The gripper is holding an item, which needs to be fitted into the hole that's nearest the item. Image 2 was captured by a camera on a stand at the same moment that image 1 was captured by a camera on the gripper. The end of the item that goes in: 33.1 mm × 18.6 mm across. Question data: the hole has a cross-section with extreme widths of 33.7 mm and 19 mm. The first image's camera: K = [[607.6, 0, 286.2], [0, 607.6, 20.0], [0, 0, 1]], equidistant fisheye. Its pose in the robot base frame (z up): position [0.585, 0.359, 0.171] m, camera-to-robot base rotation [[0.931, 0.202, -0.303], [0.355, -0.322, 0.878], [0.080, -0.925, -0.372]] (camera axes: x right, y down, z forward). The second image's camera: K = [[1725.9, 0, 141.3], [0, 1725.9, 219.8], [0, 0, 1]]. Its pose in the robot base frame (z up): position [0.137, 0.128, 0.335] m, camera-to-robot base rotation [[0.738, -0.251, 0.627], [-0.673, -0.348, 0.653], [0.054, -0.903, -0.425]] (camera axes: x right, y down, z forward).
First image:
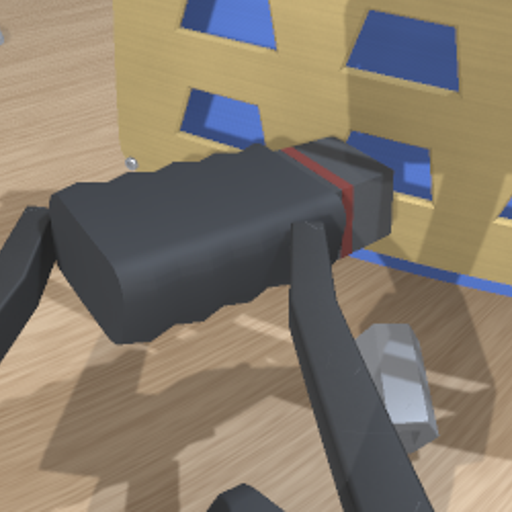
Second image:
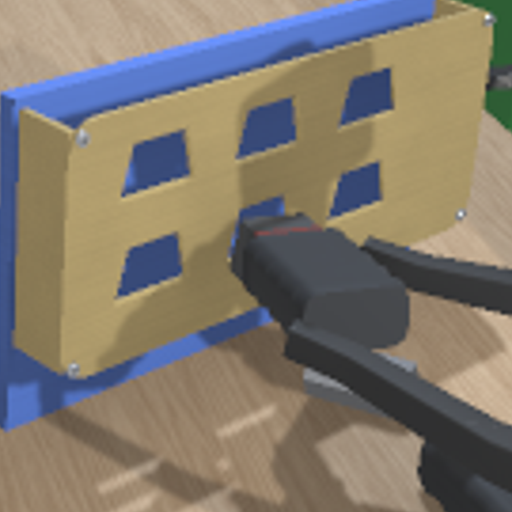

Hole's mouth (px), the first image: [384, 167]
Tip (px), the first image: [357, 179]
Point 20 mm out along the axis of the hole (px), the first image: [368, 205]
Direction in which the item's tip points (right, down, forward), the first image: [0.73, -0.06, 0.68]
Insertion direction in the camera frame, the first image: [0.36, -0.32, 0.88]
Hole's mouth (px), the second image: [262, 226]
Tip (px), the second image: [270, 238]
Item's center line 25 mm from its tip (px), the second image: [293, 260]
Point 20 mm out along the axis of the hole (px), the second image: [302, 245]
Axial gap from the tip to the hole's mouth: 9.9 mm
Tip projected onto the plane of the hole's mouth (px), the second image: [251, 229]
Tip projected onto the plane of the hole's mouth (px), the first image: [366, 162]
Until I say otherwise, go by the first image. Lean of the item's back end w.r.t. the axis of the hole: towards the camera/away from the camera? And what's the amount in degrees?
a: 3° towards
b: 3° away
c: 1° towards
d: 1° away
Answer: a
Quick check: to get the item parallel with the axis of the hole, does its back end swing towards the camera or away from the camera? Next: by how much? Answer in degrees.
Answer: 3° away
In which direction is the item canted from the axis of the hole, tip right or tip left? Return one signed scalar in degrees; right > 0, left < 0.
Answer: 29
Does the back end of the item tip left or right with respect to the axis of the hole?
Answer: Left
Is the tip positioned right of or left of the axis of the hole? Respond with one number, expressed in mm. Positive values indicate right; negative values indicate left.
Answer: -5.8
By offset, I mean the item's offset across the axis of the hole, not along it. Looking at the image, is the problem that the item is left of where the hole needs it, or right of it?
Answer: It's left of it.
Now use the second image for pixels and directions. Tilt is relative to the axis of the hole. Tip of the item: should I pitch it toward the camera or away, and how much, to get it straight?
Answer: Toward, 28°
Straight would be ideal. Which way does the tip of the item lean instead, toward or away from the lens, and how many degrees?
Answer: Away from the lens, 28°
